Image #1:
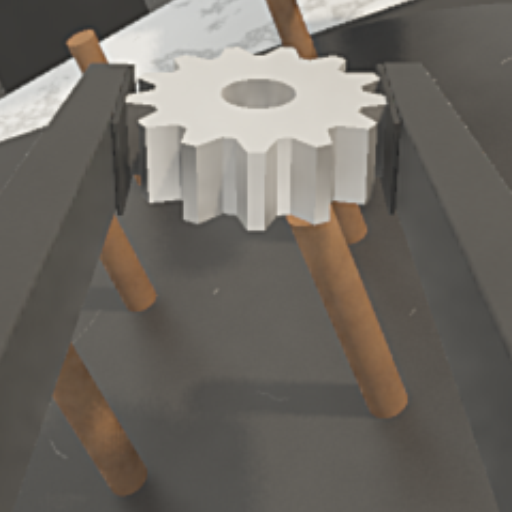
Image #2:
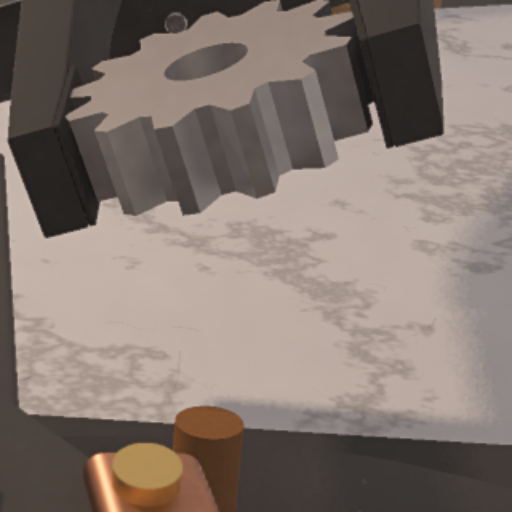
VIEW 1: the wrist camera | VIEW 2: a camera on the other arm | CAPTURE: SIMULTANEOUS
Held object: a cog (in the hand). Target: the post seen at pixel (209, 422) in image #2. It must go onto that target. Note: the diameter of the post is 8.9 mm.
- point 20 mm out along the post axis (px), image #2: (220, 278)
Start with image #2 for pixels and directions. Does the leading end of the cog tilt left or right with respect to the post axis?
right
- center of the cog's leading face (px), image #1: (258, 164)
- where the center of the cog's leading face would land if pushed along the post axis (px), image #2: (214, 338)
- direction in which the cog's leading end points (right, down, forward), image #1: [0.00, 0.92, 0.39]
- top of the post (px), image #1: (308, 211)
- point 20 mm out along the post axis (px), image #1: (274, 127)
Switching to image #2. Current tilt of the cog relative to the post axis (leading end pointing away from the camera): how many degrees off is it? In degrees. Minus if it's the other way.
7
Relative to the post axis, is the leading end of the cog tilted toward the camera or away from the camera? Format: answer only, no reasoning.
away
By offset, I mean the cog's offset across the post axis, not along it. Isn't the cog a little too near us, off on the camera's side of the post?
No
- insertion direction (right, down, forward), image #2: [-0.03, 0.92, 0.40]
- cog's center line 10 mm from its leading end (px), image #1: (258, 106)
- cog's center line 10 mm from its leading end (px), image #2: (210, 76)
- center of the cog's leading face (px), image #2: (230, 143)
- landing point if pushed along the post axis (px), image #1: (316, 300)
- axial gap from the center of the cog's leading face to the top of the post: 29.6 mm
